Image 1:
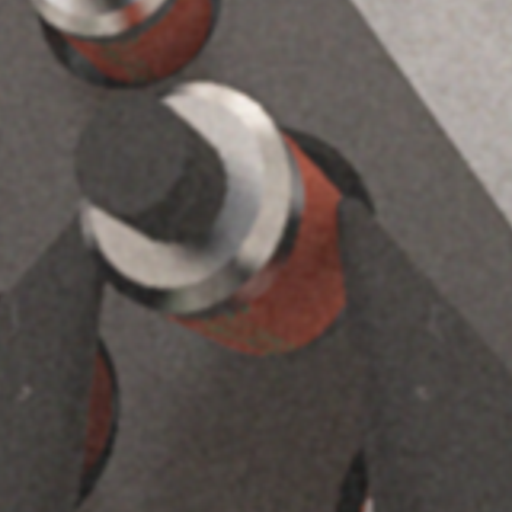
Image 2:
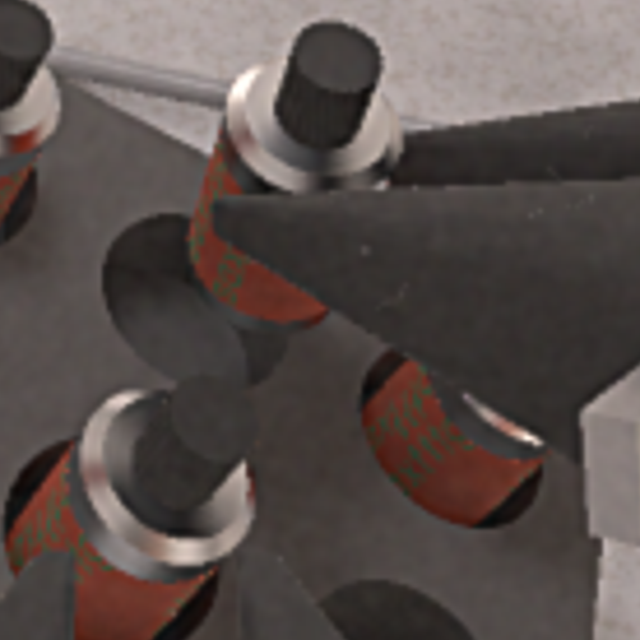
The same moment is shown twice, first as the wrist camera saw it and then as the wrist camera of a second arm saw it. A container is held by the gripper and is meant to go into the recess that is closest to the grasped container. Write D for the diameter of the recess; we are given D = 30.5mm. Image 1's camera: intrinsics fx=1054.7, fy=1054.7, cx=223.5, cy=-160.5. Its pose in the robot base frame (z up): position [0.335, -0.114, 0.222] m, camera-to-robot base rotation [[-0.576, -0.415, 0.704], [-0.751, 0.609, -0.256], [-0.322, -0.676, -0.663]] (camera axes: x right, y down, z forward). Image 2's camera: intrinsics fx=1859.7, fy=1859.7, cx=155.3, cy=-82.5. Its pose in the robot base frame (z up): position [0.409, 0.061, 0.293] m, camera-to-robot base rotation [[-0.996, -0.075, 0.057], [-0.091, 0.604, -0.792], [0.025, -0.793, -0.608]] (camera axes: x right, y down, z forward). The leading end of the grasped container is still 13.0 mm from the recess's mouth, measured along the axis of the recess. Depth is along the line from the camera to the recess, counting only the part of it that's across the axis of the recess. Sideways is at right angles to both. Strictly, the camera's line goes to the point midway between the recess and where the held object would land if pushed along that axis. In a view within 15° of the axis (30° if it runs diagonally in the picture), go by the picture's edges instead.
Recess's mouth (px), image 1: [272, 234]
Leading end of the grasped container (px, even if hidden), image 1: [278, 261]
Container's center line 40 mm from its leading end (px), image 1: [162, 177]
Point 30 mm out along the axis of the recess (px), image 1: [246, 208]
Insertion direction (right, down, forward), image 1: [0.14, 0.43, 0.89]
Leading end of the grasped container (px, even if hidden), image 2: [263, 270]
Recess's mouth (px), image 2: [197, 300]
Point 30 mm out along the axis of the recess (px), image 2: [283, 183]
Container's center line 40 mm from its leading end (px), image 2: [323, 97]
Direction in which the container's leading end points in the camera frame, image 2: [-0.15, 0.69, 0.71]
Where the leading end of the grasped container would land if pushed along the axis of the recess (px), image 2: [226, 318]
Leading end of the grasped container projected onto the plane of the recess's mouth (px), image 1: [287, 268]
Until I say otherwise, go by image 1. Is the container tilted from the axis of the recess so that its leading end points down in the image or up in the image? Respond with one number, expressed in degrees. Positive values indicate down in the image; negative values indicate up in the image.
+7
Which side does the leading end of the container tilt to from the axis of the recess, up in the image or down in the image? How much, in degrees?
Down, 7°
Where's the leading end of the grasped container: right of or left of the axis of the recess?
Right
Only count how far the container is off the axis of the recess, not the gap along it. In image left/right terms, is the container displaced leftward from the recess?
No
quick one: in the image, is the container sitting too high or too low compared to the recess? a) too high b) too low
b
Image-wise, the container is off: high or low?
Low
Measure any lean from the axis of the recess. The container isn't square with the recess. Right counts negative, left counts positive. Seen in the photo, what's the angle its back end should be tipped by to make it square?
-11°
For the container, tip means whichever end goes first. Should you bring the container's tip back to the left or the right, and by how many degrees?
The left, 11°
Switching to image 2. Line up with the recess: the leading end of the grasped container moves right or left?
Left
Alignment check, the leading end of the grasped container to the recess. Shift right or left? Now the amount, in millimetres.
Left, 5.0 mm
